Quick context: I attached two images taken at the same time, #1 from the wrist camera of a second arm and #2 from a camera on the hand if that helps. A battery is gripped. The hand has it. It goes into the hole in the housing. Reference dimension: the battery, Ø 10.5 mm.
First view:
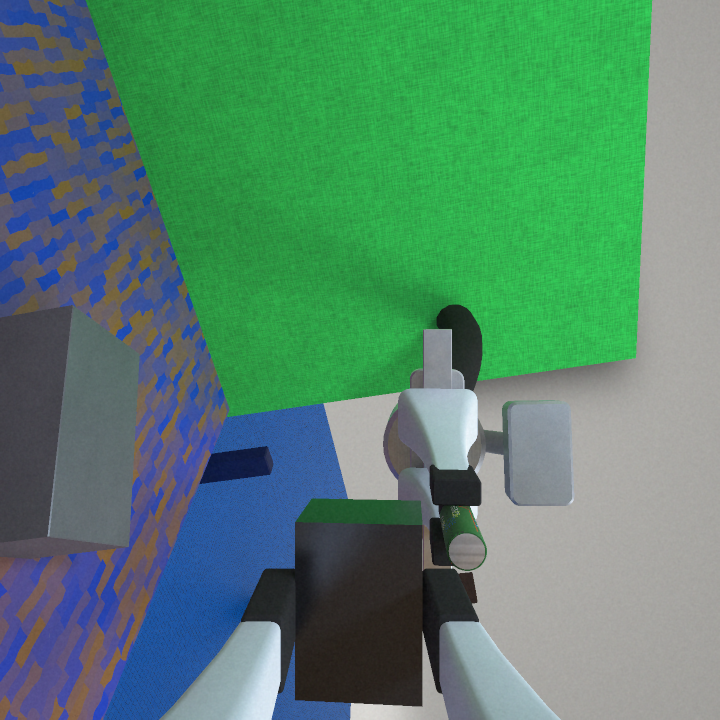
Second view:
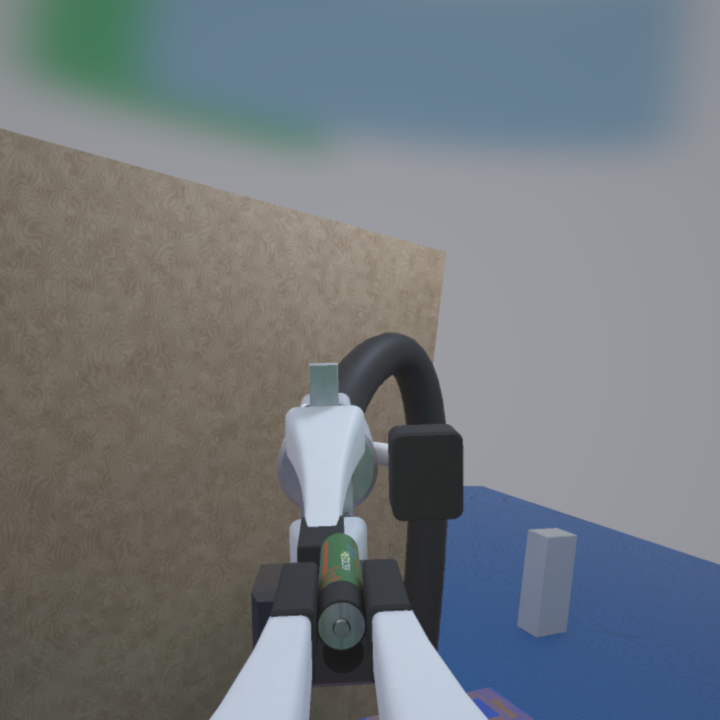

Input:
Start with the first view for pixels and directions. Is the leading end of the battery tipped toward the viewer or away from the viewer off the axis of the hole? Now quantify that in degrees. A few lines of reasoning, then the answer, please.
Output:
Leading end at [466, 551]
30 mm back along its center line: [457, 519]
If it were straight, that would be at [457, 519]
The difference has a component of 0.0 px away from the viewer
At about 3.19 px/mm, that's 0.0 / 3.19 = 0.0 mm
Its rear end leans asin(0.0 / 30) = 0° that way
So: 0 deg
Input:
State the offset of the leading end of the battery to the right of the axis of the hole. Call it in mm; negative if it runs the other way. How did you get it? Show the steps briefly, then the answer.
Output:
Leading end at [466, 551], hole at [353, 550]
Gap along the axis ≈ 2.3 mm
Pushed straight in, it lands at [467, 554]
Its miss has a component of 114.7 px to the right
Scale that way ≈ 3.86 px/mm
Offset = 114.7 / 3.86 = 29.7 mm
So: +29.7
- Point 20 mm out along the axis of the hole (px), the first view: [359, 527]
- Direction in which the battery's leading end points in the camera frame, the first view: [-0.09, 0.00, -1.00]
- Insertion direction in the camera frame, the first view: [-0.09, 0.00, -1.00]
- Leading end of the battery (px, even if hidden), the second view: [339, 551]
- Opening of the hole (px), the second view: [343, 652]
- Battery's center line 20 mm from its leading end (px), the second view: [340, 579]
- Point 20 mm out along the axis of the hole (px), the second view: [344, 694]
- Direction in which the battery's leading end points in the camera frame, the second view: [-0.05, -0.01, 1.00]
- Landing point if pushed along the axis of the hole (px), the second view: [339, 548]
